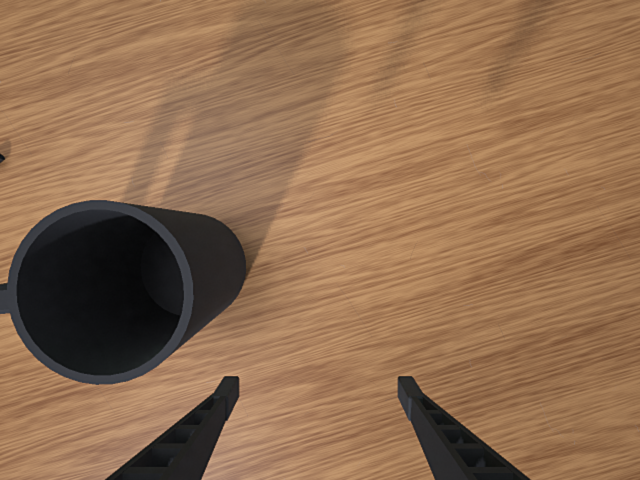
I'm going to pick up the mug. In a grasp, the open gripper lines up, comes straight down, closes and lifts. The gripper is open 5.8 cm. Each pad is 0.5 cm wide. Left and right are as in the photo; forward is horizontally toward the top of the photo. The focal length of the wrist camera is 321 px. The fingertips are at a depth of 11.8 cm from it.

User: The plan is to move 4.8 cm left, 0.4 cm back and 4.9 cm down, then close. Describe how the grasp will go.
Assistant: A finger hits the mug on the way in.

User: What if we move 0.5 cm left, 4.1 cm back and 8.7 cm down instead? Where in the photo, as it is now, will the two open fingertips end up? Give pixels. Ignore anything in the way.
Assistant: (266, 384) and (356, 385)

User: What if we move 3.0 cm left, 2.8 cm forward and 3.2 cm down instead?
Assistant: (191, 293) and (316, 293)
